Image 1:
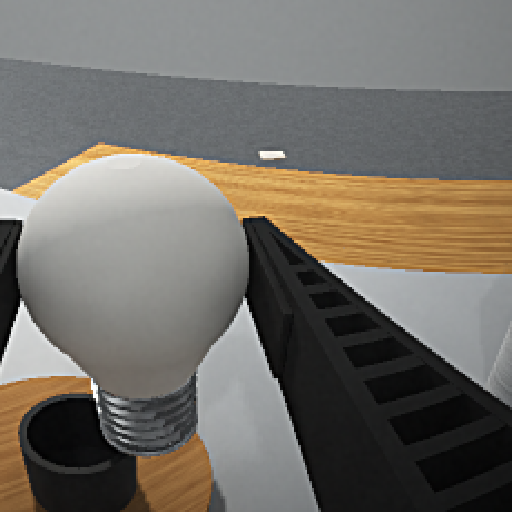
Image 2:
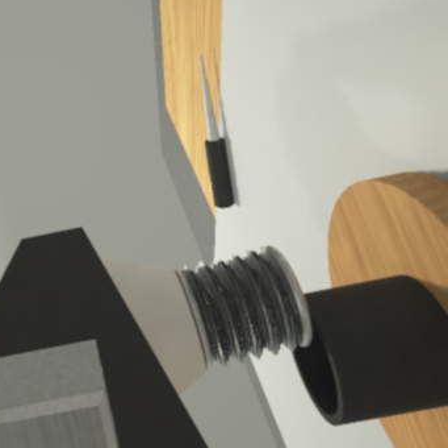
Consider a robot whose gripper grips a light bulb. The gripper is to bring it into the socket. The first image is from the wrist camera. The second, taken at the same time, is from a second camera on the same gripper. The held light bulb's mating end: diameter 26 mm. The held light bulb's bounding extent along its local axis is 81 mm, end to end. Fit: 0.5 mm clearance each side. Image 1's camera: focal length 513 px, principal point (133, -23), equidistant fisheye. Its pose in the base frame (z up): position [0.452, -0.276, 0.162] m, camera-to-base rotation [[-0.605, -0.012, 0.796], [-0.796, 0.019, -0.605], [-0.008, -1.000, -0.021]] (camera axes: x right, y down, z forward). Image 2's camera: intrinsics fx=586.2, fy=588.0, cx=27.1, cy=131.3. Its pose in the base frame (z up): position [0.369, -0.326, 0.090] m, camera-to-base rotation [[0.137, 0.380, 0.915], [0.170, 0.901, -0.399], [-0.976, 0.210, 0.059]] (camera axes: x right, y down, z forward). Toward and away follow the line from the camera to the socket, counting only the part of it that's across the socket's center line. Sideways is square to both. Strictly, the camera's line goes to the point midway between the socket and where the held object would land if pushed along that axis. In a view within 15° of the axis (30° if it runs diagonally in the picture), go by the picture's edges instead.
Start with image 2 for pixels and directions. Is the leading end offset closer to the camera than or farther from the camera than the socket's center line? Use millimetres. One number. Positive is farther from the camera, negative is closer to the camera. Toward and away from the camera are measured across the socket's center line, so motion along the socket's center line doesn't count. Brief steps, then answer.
Image 2: leading end at (289, 293), socket at (310, 358)
Image 1: leading end at (149, 424), socket at (77, 431)
Let g be the gap along the axis, d the offset away from image 2's camera, and s the offset downward in image 2
s ≈ -15.8 mm
In image 2 it looks -0.3 mm out along the axis: 0.96 g + 0.28 d + 0.01 s = -0.3
In image 1 it looks -0.1 mm out along the axis: 0.62 g + 0.7 d - 0.35 s = -0.1
Solving: g = 3.0 mm, d = -10.7 mm
So: -10.7
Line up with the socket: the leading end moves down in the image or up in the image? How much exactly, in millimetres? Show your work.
Leading end at (289, 293), socket at (310, 358)
Gap along the axis ≈ 3.1 mm
Pushed straight in, it lands at (301, 291)
Its miss has a component of 68.2 px up in the image
Scale that way ≈ 4.32 px/mm
Offset = 68.2 / 4.32 = 15.8 mm
So: Down, 15.8 mm
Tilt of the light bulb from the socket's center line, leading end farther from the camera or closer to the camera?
Closer
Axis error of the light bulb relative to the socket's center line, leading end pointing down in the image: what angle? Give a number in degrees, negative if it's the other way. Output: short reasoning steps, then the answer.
Leading end at (289, 293)
30 mm back along its center line: (172, 323)
If it were straight, that would be at (170, 316)
The difference has a component of 6.6 px down in the image
At about 4.2 px/mm, that's 6.6 / 4.2 = 1.6 mm
Its rear end leans asin(1.6 / 30) = 3° that way, so its leading end points up in the image
So: -3
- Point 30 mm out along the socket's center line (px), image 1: (69, 359)
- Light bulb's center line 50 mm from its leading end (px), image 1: (135, 286)
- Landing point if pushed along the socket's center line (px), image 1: (149, 430)
